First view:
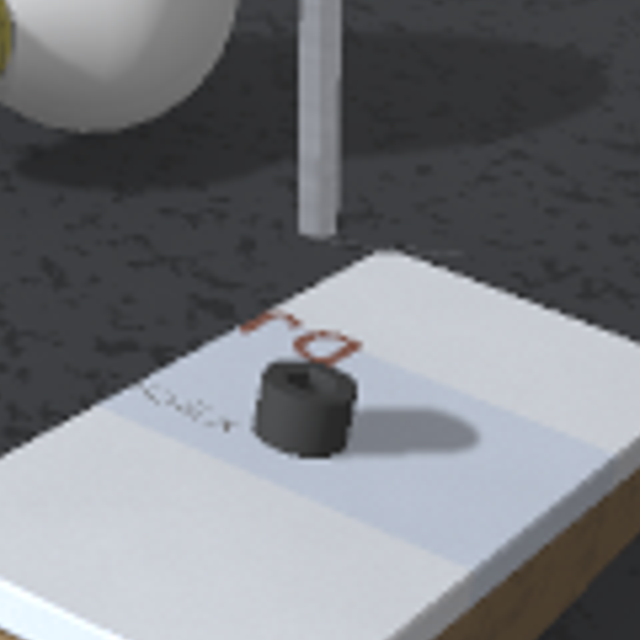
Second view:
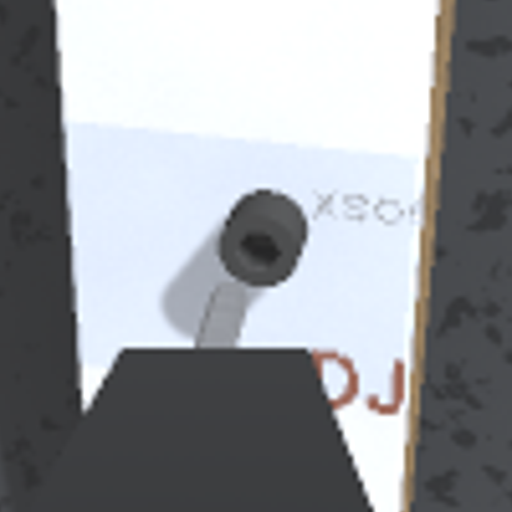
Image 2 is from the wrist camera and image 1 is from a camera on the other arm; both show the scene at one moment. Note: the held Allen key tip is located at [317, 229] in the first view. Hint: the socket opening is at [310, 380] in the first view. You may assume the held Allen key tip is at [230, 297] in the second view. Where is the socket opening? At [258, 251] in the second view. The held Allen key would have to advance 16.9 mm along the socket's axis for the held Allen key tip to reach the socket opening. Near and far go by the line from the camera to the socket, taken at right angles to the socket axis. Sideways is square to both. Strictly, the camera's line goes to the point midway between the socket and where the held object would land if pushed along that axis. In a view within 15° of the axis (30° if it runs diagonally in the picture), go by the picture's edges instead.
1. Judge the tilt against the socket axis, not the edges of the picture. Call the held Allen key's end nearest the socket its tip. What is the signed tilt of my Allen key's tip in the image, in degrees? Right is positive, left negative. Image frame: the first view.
9.4°
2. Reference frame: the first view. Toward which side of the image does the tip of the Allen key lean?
Right
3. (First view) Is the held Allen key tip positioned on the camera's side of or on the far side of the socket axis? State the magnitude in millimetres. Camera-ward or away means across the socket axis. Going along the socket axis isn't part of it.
camera's side, 3.6 mm
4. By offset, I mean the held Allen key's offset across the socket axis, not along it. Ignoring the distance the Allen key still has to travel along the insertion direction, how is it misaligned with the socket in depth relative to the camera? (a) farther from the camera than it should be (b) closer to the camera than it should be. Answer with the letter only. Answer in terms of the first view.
b
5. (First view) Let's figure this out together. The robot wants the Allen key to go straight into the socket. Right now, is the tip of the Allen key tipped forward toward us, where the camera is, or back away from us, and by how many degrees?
Back away from us, 6.0 degrees.
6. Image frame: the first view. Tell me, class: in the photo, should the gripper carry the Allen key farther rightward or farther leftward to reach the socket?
It should carry it farther rightward.
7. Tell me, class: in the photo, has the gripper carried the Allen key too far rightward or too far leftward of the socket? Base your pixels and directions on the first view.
It has carried it too far leftward.
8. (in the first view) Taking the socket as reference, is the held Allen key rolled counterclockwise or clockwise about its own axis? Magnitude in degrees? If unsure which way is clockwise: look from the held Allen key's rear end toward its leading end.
Hard to tell from this view: somewhere between 9.0 deg clockwise and 26.0 deg counterclockwise. A closer look or another angle would help.
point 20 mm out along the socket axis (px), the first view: [350, 190]
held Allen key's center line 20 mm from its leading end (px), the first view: [320, 31]
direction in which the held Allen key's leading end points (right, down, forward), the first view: [0.03, 0.89, 0.45]
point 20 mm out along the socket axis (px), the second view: [217, 346]
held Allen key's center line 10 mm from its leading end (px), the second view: [218, 335]
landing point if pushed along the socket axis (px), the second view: [263, 219]
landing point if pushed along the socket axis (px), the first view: [283, 391]
